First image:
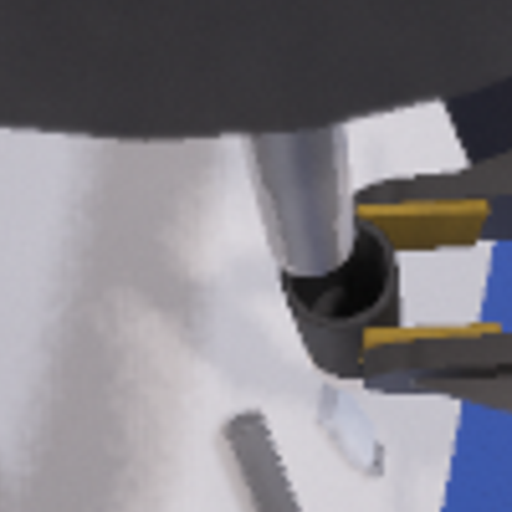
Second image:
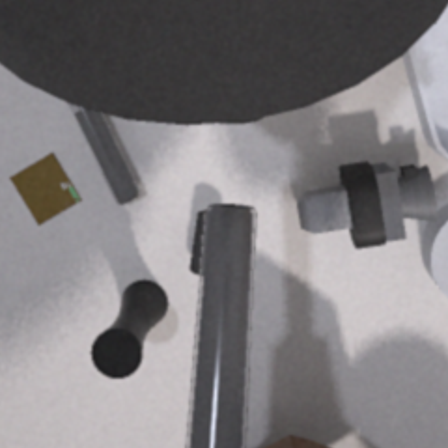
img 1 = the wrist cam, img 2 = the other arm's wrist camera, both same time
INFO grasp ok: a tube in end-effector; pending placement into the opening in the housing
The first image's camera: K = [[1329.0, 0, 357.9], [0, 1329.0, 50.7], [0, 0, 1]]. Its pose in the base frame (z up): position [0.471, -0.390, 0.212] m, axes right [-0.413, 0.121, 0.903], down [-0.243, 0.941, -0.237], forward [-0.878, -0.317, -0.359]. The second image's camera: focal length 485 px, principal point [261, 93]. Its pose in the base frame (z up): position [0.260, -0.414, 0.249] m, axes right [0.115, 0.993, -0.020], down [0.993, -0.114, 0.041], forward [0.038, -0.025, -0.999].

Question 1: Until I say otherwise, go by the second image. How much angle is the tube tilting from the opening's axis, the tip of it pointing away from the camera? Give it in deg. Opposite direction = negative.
+1
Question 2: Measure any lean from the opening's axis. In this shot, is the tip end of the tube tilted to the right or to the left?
It's tilted to the right.
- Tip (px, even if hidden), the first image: [310, 236]
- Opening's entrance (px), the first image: [338, 270]
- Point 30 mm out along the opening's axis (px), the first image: [326, 214]
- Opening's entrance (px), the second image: [229, 114]
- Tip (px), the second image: [231, 207]
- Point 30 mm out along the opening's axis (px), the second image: [225, 231]
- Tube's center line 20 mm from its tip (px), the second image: [226, 292]
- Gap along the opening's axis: 0.024 m
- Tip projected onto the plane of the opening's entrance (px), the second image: [234, 117]
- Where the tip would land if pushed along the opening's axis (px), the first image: [322, 277]
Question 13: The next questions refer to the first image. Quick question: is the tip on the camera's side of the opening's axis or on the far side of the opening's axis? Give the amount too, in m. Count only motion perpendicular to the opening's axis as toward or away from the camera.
0.001 m to the camera's side
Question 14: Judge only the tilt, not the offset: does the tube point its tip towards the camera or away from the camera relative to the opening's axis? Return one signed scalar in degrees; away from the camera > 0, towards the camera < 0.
-2
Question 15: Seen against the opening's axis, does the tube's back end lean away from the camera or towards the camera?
Away
